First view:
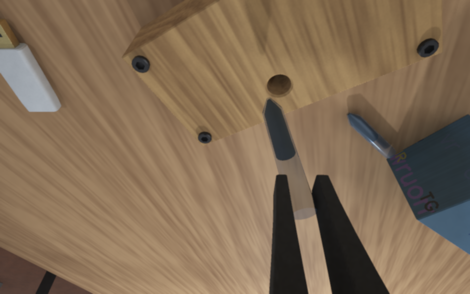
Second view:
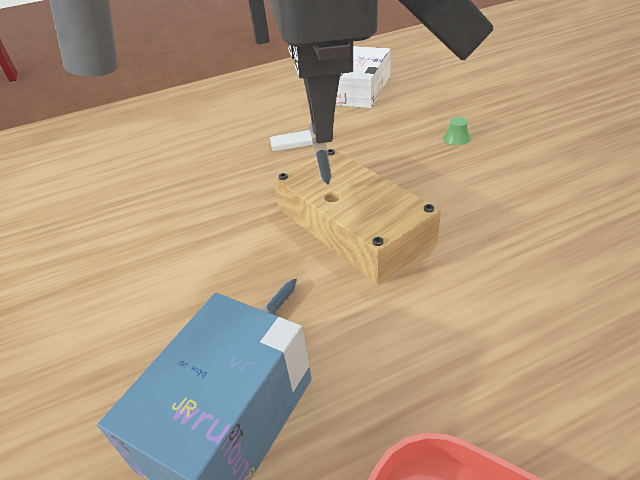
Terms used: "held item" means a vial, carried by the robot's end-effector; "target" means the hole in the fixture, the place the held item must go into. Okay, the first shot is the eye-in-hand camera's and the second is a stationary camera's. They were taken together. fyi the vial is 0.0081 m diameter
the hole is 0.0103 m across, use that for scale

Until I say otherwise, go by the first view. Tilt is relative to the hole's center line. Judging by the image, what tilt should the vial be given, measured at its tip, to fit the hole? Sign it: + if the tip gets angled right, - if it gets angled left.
7°

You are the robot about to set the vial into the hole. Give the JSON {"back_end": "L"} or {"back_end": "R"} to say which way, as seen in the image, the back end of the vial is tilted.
{"back_end": "R"}

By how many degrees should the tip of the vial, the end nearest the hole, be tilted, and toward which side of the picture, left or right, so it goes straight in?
7° to the right

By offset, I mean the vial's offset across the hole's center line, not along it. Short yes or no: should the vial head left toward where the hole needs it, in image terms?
No

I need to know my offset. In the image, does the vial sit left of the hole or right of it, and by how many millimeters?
Left of it, 5.0 mm

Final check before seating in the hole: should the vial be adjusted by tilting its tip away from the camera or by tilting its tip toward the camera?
It should be adjusted by tilting its tip 8° away from the camera.
